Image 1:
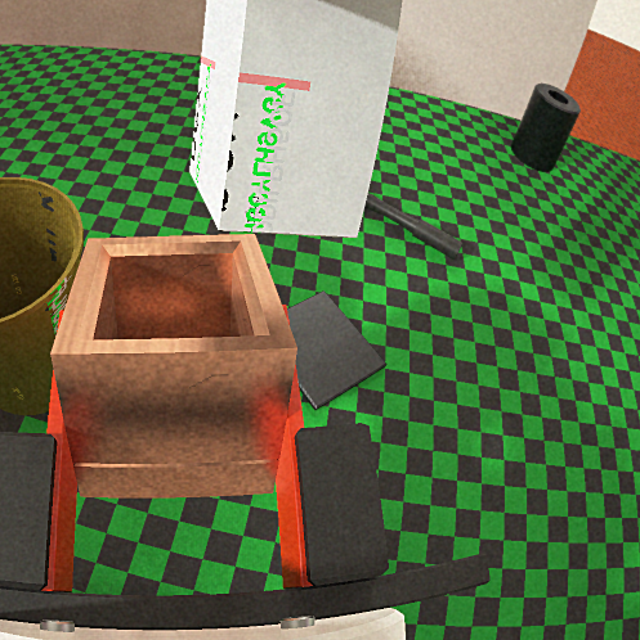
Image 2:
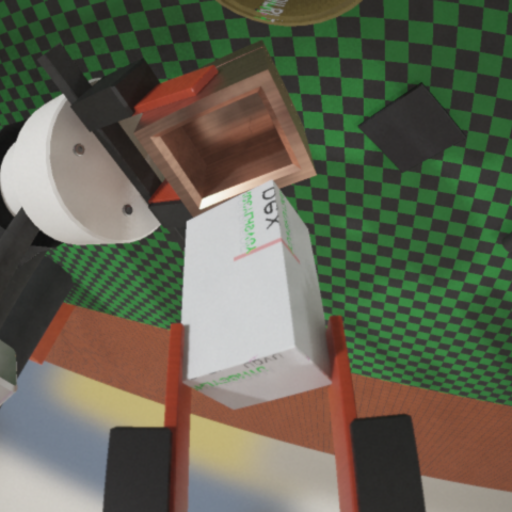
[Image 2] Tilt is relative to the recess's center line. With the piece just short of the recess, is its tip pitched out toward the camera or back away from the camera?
Out toward the camera
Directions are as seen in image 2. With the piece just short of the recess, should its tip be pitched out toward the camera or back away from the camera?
Back away from the camera
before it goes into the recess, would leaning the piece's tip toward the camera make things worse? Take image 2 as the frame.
yes
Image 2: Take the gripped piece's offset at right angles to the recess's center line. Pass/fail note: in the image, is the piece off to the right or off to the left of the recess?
Off to the right
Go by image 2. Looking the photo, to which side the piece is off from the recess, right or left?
Right
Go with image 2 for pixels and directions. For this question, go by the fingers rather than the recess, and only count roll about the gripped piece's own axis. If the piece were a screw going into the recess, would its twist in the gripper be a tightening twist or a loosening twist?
It would be a loosening twist of 28.2 degrees.
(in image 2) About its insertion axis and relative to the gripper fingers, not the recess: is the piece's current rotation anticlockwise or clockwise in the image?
anticlockwise
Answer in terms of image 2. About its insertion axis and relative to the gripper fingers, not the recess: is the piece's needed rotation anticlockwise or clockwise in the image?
clockwise
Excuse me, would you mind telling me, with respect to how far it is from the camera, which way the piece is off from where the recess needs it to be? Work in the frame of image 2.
Too far from the camera
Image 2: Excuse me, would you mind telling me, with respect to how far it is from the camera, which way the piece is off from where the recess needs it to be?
Too far from the camera
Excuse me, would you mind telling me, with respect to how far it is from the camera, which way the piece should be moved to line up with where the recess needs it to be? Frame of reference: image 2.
Nearer the camera
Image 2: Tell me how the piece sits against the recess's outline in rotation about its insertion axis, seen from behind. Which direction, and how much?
Counterclockwise, 6.1 degrees
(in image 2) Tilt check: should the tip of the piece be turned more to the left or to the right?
right
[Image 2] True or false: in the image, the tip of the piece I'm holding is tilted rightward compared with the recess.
False
